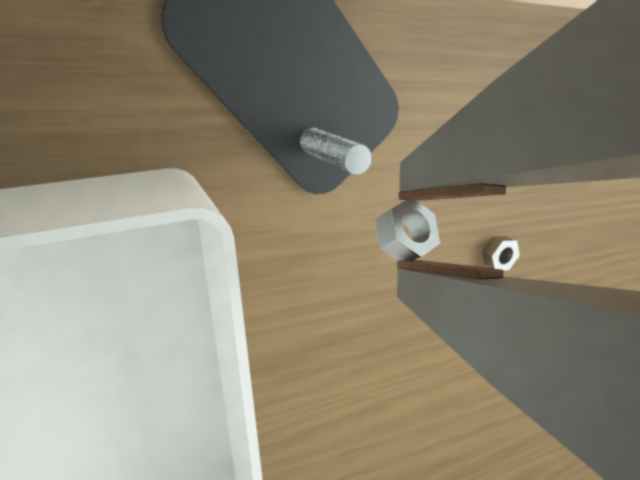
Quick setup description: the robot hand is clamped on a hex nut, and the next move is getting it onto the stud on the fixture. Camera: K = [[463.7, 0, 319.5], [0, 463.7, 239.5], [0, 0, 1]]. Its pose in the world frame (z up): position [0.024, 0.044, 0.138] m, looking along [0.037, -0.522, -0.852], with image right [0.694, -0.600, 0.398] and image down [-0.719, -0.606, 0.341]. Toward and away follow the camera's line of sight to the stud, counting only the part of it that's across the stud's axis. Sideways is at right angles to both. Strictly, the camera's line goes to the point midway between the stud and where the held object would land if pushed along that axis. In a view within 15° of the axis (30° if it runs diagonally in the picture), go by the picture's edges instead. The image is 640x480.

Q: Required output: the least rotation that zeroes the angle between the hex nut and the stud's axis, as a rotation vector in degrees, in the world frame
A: [21, -33, 0]
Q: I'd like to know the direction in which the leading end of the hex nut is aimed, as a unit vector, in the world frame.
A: [-0.53, -0.34, -0.78]
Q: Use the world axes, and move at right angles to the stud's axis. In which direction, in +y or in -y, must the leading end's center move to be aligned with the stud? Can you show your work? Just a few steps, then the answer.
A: Move down in the image ≈ -12.1 mm, along [-0.94, -0.33, 0.00]
Move away from the camera ≈ -10.8 mm, along [0.33, -0.94, 0.00]
y: -12.1 × -0.33 + -10.8 × -0.94 = 14.1 mm
Final answer: +y
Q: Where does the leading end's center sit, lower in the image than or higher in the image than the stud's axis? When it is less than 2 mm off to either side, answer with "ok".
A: lower
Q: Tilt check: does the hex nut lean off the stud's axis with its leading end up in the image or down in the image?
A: down
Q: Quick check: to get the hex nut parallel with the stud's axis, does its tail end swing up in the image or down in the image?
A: down
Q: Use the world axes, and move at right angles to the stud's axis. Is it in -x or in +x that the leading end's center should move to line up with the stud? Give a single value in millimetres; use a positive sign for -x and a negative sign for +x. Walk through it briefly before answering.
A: Move down in the image ≈ -12.1 mm, along [-0.94, -0.33, 0.00]
Move away from the camera ≈ -10.8 mm, along [0.33, -0.94, 0.00]
x: -12.1 × -0.94 + -10.8 × 0.33 = 7.8 mm
Final answer: -7.8
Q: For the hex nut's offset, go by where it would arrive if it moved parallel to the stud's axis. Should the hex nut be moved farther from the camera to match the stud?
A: No
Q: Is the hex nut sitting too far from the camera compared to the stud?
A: Yes
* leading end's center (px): (398, 235)
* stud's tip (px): (358, 159)
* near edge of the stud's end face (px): (347, 153)
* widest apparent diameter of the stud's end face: 31 px
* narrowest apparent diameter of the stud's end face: 26 px
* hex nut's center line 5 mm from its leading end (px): (411, 228)
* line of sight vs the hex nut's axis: 44°
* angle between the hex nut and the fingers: 21°
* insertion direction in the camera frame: [-0.40, -0.34, 0.85]
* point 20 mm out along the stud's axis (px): (401, 177)
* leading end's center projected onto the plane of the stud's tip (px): (368, 217)
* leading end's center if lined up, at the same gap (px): (389, 172)
